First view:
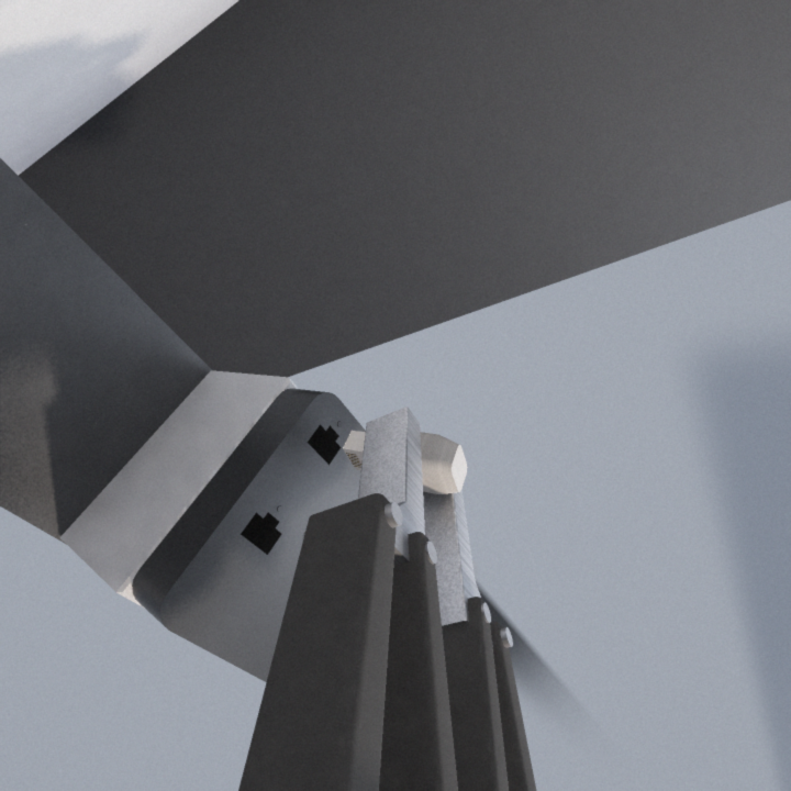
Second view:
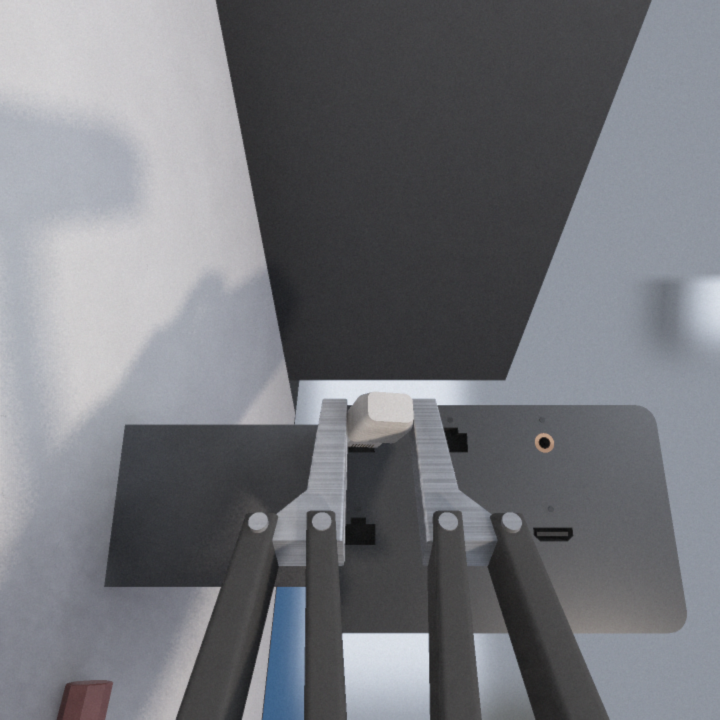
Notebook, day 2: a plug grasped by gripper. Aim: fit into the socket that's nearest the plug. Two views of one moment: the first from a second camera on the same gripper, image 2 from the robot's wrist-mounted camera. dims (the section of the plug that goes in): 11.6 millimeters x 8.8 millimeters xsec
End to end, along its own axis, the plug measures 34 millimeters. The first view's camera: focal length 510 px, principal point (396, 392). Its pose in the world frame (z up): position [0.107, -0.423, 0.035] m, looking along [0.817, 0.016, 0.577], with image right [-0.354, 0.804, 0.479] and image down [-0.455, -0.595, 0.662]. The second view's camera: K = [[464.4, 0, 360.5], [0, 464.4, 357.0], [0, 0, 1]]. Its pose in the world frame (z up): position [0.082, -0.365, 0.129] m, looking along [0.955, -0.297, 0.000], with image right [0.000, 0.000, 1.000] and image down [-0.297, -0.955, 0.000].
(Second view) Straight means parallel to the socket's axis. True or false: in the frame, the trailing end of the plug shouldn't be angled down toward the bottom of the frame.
False
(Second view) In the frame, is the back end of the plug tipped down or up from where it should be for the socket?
up
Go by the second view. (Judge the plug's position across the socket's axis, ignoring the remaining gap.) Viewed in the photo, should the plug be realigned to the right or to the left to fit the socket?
Left
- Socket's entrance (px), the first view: (324, 444)
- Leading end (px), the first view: (352, 450)
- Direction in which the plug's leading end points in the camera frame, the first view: [-0.90, -0.10, 0.42]
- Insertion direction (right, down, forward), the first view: [-0.73, -0.07, 0.68]
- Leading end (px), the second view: (360, 437)
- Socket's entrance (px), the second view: (358, 442)
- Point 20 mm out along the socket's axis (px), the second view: (358, 438)
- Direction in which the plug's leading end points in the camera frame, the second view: [-0.26, 0.42, 0.87]
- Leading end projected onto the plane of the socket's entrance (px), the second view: (360, 440)
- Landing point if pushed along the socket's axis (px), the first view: (327, 444)
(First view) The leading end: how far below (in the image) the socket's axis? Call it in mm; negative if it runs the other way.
-0.3
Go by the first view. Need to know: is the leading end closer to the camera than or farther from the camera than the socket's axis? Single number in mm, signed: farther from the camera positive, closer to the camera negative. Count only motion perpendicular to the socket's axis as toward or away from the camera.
+1.2
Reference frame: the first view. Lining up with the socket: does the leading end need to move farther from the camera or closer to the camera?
Closer
